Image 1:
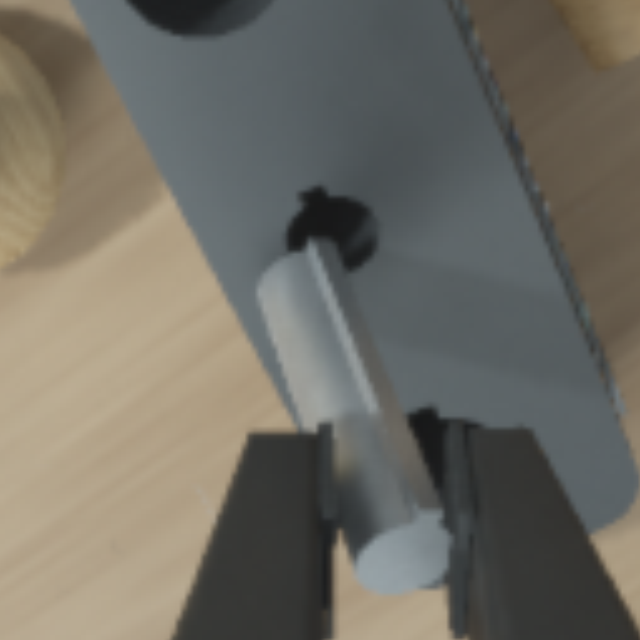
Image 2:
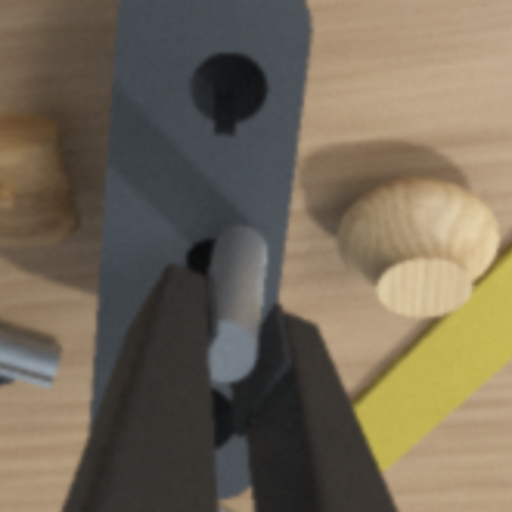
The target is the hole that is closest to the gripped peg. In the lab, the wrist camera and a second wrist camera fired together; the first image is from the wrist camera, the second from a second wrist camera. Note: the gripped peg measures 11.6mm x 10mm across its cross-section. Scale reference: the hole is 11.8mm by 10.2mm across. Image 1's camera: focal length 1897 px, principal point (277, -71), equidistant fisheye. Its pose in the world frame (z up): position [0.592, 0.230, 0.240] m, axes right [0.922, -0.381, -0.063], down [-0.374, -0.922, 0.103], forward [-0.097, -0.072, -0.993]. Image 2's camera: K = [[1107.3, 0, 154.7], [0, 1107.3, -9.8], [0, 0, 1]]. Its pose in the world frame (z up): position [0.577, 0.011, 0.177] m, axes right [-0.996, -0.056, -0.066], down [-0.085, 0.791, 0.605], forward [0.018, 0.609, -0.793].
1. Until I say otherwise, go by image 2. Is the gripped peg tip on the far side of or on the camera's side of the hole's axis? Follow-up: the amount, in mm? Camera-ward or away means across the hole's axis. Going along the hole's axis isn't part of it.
Camera's side, 3 mm
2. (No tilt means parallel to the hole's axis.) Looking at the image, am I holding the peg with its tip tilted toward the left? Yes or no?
No
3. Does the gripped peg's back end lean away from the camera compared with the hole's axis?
No
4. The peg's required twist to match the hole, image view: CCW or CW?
CCW
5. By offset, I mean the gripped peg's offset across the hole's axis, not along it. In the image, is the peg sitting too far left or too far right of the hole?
Right
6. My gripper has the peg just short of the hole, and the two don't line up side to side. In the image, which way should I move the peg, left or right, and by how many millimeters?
Left, 6 mm
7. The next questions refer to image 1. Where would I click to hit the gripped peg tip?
(301, 285)
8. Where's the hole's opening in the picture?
(333, 236)
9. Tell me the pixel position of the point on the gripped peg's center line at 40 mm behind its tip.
(401, 548)
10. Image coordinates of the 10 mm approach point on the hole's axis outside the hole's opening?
(342, 288)
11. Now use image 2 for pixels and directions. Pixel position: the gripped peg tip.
(240, 250)
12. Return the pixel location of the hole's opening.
(210, 262)
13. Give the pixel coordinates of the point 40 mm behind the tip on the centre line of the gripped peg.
(224, 347)
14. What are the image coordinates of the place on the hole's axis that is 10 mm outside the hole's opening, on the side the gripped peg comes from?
(211, 292)
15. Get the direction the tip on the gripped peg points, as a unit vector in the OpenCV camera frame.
[0.14, -0.15, 0.98]
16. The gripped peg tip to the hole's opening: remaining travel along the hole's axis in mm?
1 mm
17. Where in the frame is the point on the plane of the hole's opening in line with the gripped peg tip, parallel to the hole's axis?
(240, 247)
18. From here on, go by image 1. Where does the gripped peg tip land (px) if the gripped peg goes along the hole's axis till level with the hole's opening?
(301, 280)
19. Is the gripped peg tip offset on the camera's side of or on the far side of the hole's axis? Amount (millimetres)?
Far side, 5 mm
